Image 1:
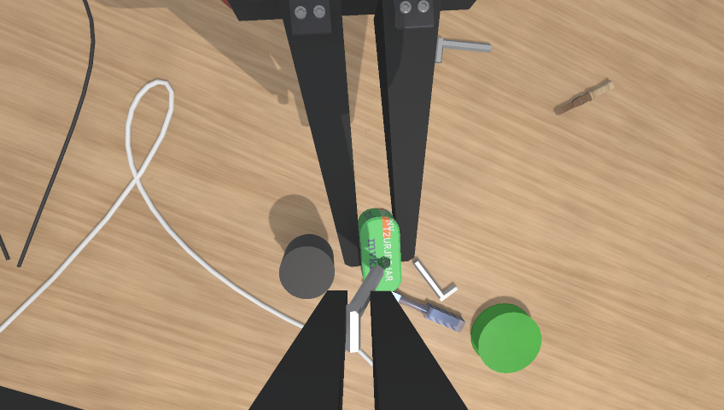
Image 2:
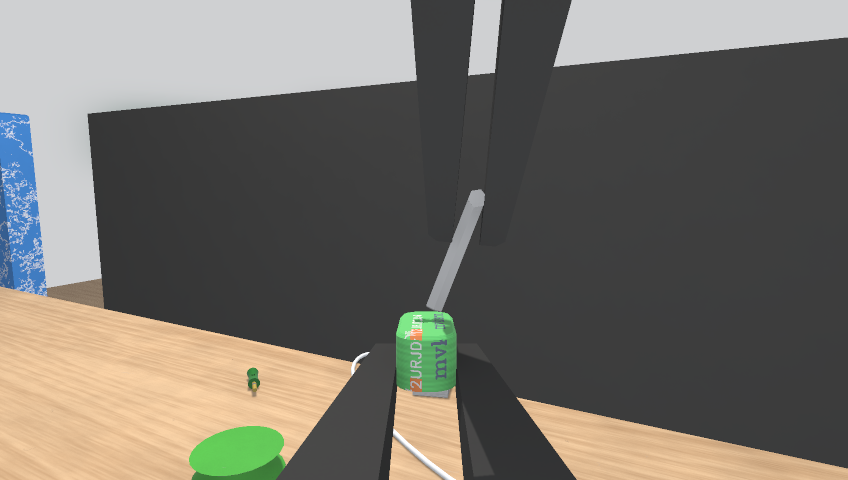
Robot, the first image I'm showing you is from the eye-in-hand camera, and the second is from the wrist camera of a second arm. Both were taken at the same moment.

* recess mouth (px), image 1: (383, 262)
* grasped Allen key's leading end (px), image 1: (378, 270)
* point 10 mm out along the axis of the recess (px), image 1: (387, 271)
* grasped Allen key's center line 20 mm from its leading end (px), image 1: (366, 290)
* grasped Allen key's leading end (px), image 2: (433, 308)
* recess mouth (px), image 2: (423, 320)
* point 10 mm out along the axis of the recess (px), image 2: (423, 290)
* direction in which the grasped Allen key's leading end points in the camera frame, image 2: [-0.36, 0.93, 0.05]
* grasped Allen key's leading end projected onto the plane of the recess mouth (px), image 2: (433, 319)
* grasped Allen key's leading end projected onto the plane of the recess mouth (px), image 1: (377, 267)
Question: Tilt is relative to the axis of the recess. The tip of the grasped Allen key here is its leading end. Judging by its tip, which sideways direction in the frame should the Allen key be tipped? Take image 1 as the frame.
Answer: Left
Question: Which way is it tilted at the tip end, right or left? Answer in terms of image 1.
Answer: right
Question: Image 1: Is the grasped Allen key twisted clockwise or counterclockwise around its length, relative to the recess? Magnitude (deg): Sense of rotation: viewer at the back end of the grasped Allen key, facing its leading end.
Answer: 4° clockwise
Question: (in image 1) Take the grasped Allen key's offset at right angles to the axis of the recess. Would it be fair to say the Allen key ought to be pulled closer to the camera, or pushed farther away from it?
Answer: pulled
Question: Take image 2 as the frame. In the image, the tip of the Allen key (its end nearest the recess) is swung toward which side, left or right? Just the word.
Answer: left
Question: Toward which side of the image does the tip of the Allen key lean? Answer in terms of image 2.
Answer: Left
